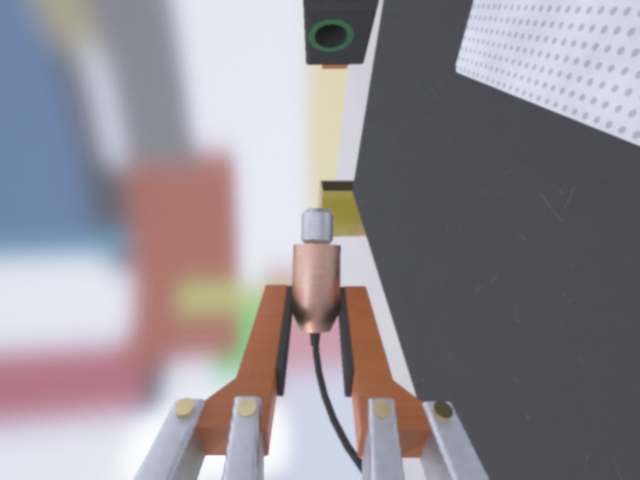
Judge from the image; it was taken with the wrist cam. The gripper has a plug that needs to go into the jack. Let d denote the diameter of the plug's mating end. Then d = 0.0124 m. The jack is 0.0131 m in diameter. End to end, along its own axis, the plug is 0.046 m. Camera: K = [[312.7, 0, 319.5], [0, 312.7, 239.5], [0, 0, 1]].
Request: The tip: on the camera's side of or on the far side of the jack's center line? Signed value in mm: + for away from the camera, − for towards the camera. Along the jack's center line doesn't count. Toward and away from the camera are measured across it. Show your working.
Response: Tip at (317, 209), jack at (330, 36)
Gap along the axis ≈ 67.2 mm
Pushed straight in, it lands at (313, 46)
Its miss has a component of 8.8 px away from the camera
Scale that way ≈ 1.75 px/mm
Offset = 8.8 / 1.75 = 5.0 mm
Answer: 5.0
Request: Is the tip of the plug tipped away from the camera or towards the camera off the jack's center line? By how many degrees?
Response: 1° away
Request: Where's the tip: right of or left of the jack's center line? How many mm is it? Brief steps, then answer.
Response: Tip at (317, 209), jack at (330, 36)
Gap along the axis ≈ 67.2 mm
Pushed straight in, it lands at (313, 46)
Its miss has a component of 17.4 px left
Scale that way ≈ 2.51 px/mm
Offset = 17.4 / 2.51 = 6.9 mm
Answer: 6.9 mm left
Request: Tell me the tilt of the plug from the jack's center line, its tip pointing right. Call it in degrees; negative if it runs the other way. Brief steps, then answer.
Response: Tip at (317, 209)
30 mm back along its center line: (316, 286)
If it were straight, that would be at (319, 286)
The difference has a component of 3.4 px left
At about 2.58 px/mm, that's 3.4 / 2.58 = 1.3 mm
Its back end leans asin(1.3 / 30) = 2° that way, so its tip points right
Answer: 2
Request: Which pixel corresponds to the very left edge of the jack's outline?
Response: (314, 37)
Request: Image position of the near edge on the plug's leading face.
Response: (317, 207)
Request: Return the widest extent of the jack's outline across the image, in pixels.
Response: 33
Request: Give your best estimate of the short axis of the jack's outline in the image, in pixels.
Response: 24
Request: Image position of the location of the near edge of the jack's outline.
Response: (331, 24)
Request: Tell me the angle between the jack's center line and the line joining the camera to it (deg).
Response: 53
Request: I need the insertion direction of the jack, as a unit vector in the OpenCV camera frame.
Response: [-0.02, -1.00, 0.06]
